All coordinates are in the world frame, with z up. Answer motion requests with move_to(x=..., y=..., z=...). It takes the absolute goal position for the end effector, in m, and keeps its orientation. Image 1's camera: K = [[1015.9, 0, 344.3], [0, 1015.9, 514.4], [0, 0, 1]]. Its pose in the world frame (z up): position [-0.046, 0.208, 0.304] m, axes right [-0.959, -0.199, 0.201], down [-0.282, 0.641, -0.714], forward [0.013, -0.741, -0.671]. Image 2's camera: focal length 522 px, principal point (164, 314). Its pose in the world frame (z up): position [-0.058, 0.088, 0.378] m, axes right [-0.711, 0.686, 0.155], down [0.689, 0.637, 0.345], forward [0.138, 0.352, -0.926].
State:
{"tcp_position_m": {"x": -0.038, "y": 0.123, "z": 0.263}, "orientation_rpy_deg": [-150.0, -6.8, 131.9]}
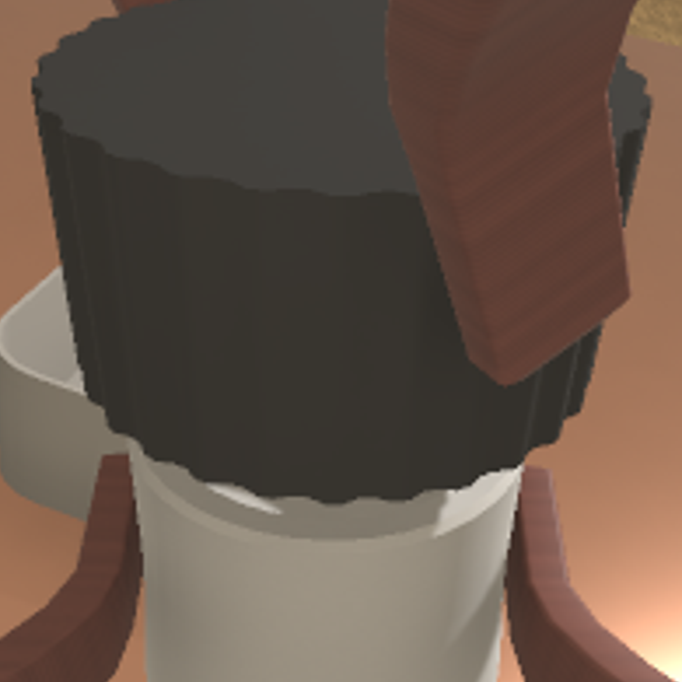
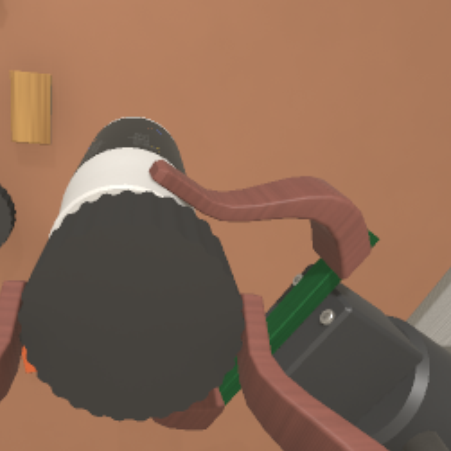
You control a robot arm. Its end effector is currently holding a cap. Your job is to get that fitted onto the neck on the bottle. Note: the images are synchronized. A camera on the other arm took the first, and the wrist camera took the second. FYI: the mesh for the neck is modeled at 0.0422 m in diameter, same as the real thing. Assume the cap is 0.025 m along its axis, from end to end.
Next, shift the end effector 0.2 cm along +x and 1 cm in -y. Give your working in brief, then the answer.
Now at {"x": -0.038, "y": 0.123, "z": 0.263}
Move by {"x": 0.002, "y": -0.010, "z": 0.000}
x: -0.038 + 0.002 = -0.036
y: 0.123 - 0.010 = 0.113
z: 0.263 + 0.000 = 0.263
=> move_to(x=-0.036, y=0.113, z=0.263)
